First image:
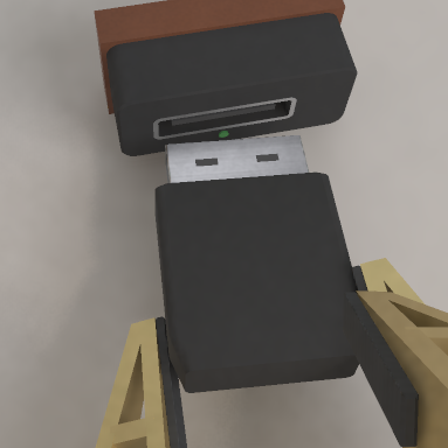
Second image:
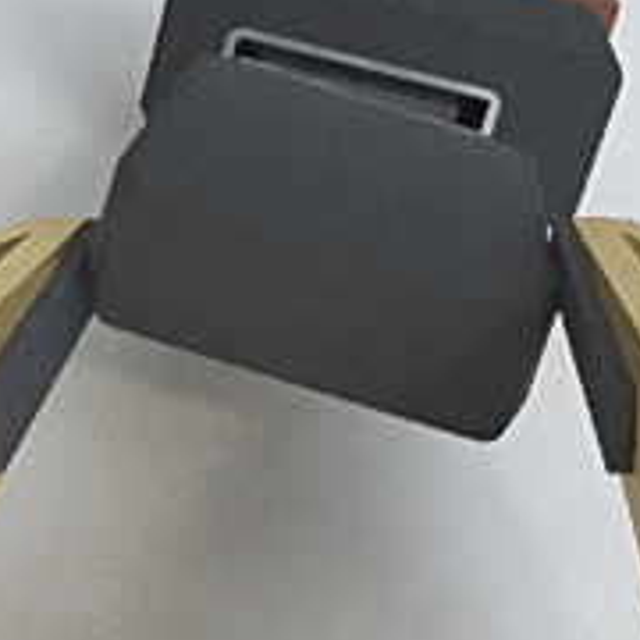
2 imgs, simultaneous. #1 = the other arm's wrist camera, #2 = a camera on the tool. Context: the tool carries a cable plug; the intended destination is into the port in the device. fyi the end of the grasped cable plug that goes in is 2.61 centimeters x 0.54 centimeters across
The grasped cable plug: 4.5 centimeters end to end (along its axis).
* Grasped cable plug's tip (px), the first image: (232, 147)
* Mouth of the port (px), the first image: (224, 118)
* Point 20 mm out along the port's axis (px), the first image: (248, 209)
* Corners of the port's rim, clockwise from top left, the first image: (158, 121), (292, 99), (288, 115), (158, 137)
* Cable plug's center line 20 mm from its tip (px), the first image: (248, 236)
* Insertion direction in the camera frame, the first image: [-0.20, -0.84, 0.50]
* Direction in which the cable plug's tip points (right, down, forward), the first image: [-0.11, -0.77, 0.62]
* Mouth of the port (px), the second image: (358, 94)
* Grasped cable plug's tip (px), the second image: (357, 121)
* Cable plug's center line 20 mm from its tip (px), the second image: (343, 189)
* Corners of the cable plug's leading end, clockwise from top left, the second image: (237, 54), (494, 136), (476, 187), (221, 106)
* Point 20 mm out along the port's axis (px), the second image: (356, 188)
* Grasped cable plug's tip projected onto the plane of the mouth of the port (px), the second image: (358, 92)
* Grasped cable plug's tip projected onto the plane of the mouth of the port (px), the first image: (224, 118)
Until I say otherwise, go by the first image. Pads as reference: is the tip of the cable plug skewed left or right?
Right
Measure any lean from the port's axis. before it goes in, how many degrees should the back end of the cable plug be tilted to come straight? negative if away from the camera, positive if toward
-9°
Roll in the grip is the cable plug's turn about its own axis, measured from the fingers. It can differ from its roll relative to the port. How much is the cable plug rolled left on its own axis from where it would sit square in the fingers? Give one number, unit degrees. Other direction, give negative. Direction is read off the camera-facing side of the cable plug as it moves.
-18
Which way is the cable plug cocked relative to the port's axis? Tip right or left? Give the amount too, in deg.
4° right
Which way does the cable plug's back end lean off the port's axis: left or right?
Left
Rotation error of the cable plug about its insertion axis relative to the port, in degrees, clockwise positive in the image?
+2
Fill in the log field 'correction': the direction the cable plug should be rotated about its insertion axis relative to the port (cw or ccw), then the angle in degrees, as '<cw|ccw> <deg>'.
ccw 2
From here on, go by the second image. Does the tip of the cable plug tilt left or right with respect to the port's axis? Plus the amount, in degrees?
3° right
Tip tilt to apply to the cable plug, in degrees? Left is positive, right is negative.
+3°
